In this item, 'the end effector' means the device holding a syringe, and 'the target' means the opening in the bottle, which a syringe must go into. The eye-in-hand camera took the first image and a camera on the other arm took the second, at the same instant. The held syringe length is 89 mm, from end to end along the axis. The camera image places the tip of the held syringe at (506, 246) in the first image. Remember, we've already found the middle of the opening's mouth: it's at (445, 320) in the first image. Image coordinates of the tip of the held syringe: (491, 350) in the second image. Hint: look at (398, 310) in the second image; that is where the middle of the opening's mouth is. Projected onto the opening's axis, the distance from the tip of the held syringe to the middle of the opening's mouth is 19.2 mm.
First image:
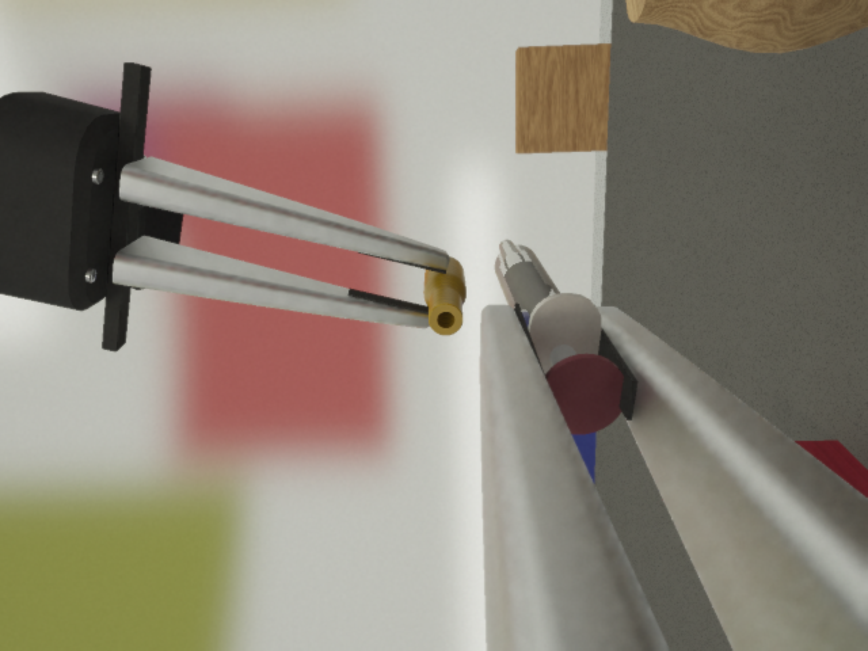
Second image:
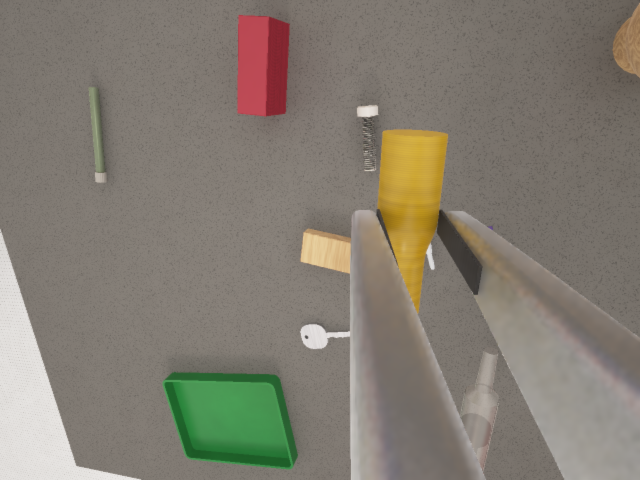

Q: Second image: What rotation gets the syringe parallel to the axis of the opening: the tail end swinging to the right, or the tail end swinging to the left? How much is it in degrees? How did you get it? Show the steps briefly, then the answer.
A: Tip at (491, 350)
30 mm back along its center line: (476, 419)
If it were straight, that would be at (478, 422)
The difference has a component of 1.7 px to the left
At about 3.0 px/mm, that's 1.7 / 3.0 = 0.6 mm
Its tail end leans asin(0.6 / 30) = 1° that way, so its tip points to the right
=> 1° right

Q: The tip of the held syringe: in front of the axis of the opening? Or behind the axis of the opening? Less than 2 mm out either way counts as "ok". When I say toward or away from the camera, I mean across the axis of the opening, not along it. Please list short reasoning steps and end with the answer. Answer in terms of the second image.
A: The second image: tip at (491, 350), opening at (398, 310)
The first image: tip at (506, 246), opening at (445, 320)
Let g be the gap along the axis, d the offset away from the second image's camera, and s the offset to the right in the second image
s ≈ 29.8 mm
In the second image it looks 9.7 mm out along the axis: 0.88 g - 0.46 d + 0.06 s = 9.7
In the first image it looks 18.5 mm across the axis (right is positive): 1.0 d - 0.02 s = 18.5
Solving: g = 19.0 mm, d = 19.1 mm
=> behind

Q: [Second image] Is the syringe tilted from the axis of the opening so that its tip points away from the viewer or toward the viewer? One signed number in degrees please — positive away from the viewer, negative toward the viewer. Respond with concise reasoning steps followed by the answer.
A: Tip at (491, 350)
30 mm back along its center line: (476, 419)
If it were straight, that would be at (478, 422)
The difference has a component of 1.9 px away from the viewer
At about 1.87 px/mm, that's 1.9 / 1.87 = 1.0 mm
Its tail end leans asin(1.0 / 30) = 2° that way, so its tip points toward the viewer
=> -2

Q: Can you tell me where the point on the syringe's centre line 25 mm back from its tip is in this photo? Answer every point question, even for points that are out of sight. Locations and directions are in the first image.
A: (519, 273)

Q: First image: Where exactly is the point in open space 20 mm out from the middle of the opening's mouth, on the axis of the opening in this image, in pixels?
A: (446, 343)

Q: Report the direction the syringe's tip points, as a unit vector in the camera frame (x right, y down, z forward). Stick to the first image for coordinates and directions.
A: [-0.03, -0.39, 0.92]

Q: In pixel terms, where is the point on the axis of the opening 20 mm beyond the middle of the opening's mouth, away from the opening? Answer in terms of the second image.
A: (393, 365)

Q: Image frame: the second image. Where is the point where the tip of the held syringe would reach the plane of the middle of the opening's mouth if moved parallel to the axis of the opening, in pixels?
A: (500, 299)

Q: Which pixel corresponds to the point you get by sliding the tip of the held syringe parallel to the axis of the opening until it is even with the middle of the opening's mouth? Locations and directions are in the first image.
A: (500, 231)

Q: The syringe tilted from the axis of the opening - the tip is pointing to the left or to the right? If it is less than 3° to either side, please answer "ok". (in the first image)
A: ok

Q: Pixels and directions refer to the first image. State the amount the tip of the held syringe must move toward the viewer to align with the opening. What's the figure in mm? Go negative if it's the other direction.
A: -27.0

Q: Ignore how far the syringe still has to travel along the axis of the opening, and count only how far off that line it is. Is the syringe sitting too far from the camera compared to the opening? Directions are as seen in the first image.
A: No
